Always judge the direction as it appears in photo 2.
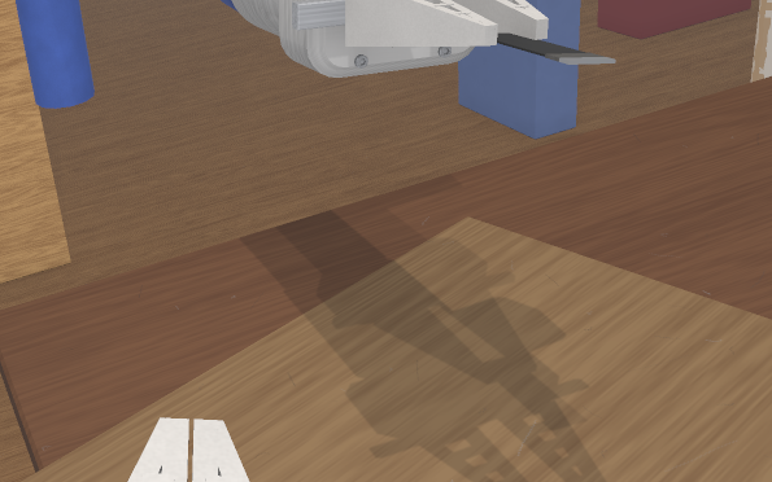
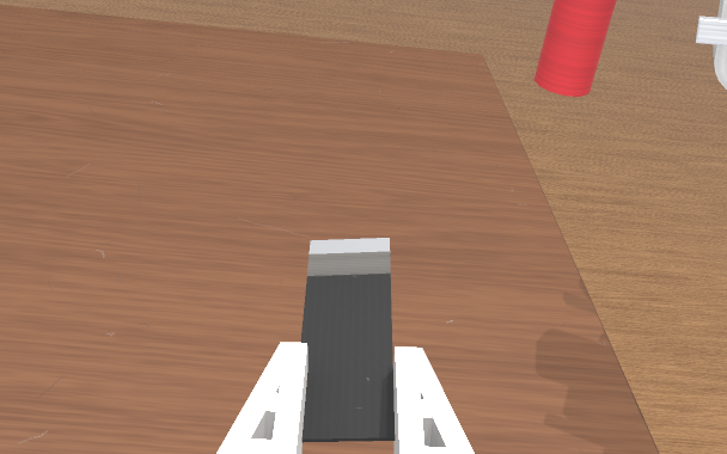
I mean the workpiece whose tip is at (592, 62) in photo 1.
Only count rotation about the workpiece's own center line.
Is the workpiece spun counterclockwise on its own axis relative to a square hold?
Yes
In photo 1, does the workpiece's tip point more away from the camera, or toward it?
Toward
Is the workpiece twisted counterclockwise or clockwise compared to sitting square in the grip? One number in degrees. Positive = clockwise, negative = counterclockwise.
-5
